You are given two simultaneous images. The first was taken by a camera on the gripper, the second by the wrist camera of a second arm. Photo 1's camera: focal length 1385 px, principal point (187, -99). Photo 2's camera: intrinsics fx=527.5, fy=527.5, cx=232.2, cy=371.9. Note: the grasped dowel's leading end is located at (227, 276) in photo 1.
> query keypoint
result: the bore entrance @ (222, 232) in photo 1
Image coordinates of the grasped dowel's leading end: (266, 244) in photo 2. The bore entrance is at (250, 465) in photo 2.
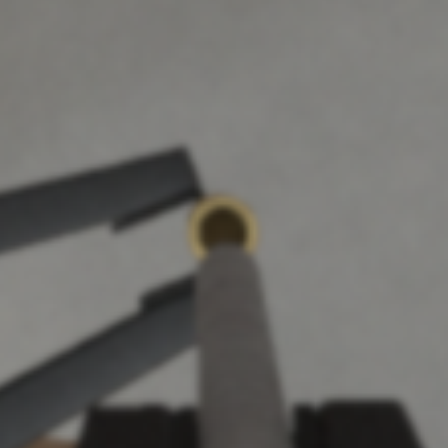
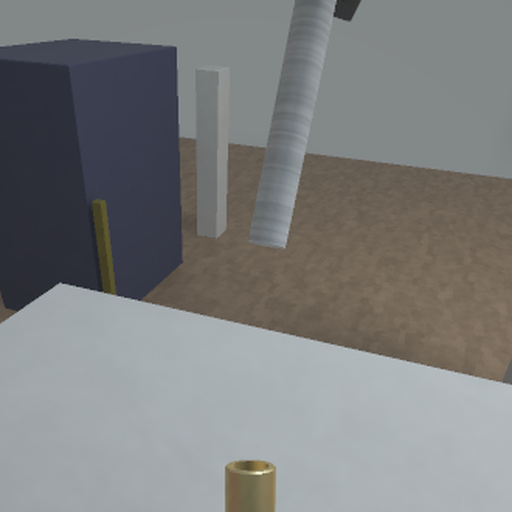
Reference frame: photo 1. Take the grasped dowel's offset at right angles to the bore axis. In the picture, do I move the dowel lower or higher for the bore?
Move it higher in the picture.
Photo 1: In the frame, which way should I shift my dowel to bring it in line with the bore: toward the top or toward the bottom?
top
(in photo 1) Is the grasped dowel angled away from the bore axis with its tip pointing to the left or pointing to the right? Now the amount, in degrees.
0°
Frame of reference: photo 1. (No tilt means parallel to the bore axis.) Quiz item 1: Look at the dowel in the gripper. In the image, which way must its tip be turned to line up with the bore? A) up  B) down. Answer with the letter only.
B
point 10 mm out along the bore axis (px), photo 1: (224, 234)
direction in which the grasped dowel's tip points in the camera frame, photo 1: [0.00, -0.01, 1.00]
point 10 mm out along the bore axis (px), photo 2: (250, 425)
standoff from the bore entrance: 52.7 mm
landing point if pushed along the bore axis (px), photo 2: (265, 468)
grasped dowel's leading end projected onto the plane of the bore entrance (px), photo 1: (218, 257)
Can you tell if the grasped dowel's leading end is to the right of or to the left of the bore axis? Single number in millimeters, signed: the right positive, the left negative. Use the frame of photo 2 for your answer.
+3.7
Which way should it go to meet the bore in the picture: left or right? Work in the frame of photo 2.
Left
